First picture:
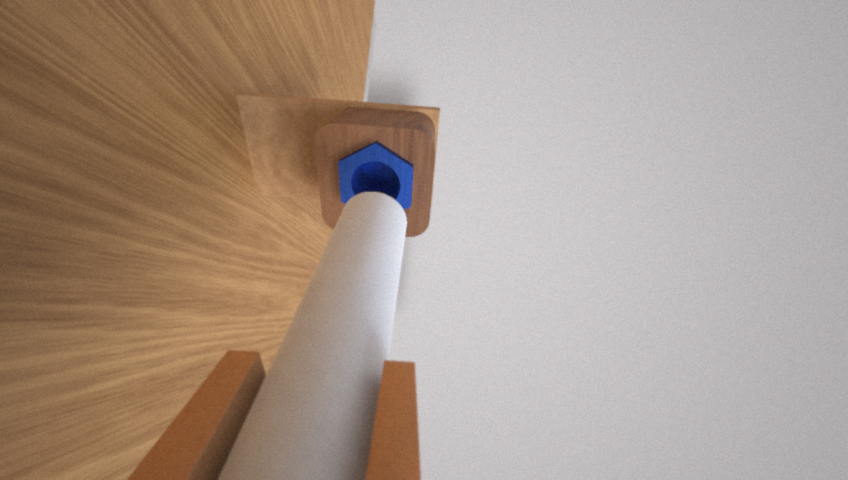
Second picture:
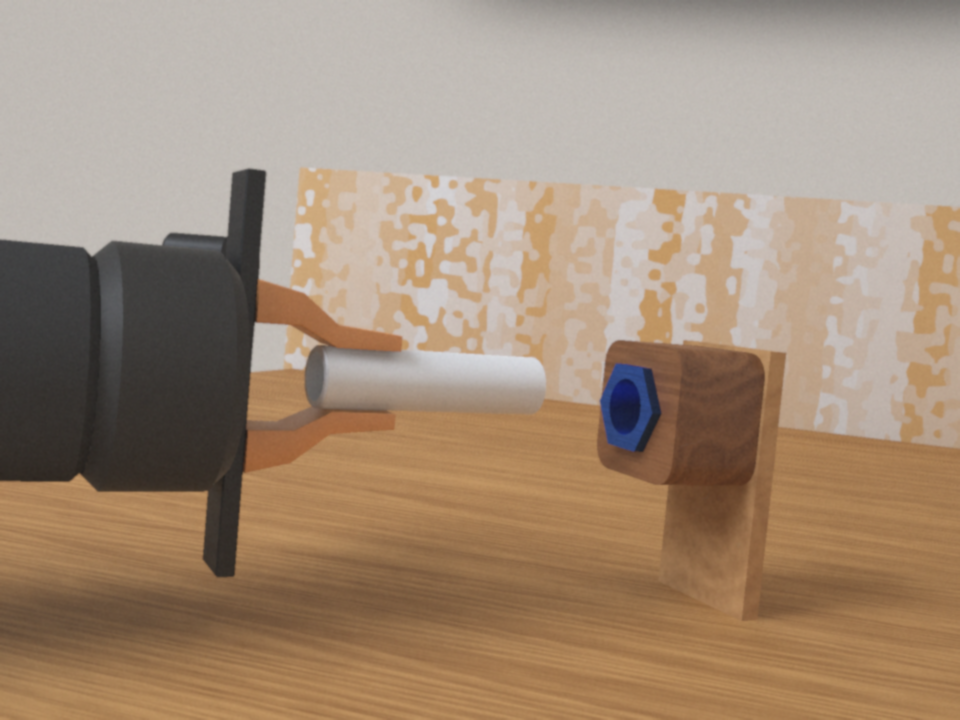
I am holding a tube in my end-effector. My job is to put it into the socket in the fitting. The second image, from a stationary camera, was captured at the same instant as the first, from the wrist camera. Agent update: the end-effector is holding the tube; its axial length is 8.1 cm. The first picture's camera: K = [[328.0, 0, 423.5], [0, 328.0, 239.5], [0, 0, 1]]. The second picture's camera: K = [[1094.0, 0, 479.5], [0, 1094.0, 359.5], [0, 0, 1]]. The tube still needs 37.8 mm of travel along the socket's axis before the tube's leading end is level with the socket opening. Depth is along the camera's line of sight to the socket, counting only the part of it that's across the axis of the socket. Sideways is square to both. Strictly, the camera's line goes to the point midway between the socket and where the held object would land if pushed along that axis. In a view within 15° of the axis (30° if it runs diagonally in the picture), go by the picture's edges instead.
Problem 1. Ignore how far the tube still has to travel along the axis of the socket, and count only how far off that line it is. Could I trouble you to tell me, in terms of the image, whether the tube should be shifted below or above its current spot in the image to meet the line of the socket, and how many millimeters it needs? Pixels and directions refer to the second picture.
Below, 5.8 mm
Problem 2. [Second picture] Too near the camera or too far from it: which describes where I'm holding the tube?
Too far from it.
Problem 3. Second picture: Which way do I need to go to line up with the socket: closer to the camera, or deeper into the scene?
Closer to the camera.
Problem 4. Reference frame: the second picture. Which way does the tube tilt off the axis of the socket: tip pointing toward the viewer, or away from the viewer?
Away
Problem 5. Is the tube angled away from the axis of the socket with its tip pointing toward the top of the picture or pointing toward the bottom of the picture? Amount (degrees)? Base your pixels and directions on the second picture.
0.3° up
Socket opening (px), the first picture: (375, 185)
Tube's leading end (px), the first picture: (374, 220)
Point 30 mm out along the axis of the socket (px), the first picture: (362, 218)
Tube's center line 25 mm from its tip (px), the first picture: (359, 273)
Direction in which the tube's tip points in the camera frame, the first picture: [0.03, -0.57, 0.82]
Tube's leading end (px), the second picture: (530, 386)
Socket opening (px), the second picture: (624, 406)
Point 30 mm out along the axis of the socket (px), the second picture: (553, 403)
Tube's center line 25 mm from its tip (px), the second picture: (468, 383)
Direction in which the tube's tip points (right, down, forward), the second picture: [0.87, 0.05, 0.49]
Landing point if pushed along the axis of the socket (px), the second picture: (620, 390)
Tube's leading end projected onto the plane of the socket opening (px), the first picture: (388, 177)
